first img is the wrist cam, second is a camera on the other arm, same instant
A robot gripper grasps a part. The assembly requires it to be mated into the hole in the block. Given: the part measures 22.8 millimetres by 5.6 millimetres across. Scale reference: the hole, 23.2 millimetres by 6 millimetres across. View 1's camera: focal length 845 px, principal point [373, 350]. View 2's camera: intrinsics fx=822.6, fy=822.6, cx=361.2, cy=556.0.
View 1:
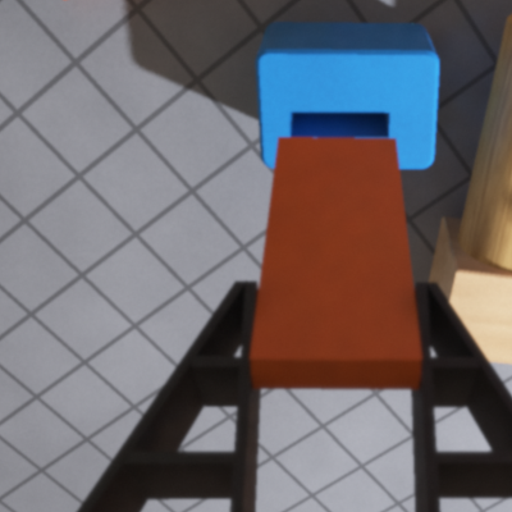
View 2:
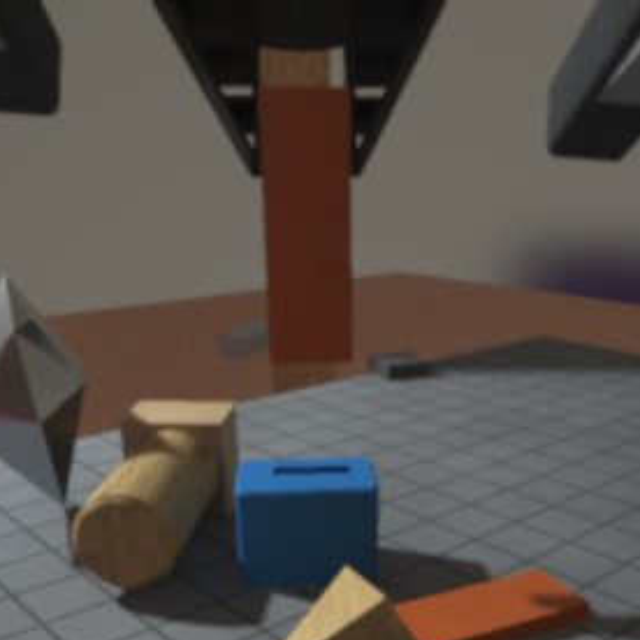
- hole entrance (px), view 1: [339, 124]
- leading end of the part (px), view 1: [337, 150]
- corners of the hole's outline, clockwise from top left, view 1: [289, 111], [389, 112], [389, 137], [290, 137]
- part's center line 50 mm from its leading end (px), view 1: [336, 300]
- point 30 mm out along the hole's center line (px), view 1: [339, 170]
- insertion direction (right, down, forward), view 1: [-0.04, -0.53, 0.85]
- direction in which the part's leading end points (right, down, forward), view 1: [-0.03, -0.63, 0.77]
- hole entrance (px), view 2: [312, 470]
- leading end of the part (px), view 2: [311, 362]
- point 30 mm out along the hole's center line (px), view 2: [309, 371]
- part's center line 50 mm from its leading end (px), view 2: [305, 164]
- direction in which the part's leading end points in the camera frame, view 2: [0.01, 0.94, 0.33]
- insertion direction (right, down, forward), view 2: [0.00, 0.90, 0.44]
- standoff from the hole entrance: 33.9 mm
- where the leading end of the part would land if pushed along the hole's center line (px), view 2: [314, 476]
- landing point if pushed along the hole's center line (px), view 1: [337, 101]
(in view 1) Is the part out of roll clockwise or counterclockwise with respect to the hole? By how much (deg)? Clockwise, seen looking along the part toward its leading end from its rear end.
clockwise, 0.6 deg
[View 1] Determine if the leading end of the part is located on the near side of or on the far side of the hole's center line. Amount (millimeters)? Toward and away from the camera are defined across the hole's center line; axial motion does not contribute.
near side, 5.4 mm
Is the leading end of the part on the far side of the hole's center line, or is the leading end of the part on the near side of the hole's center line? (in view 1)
near side
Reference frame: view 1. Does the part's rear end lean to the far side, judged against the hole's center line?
yes
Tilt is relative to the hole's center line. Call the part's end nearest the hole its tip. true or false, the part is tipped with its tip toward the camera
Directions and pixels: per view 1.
true
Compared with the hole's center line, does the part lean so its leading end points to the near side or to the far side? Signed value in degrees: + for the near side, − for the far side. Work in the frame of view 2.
7.0
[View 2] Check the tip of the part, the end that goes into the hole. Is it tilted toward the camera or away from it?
Toward the camera
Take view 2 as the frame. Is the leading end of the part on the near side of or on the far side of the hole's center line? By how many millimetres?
near side, 5.4 mm
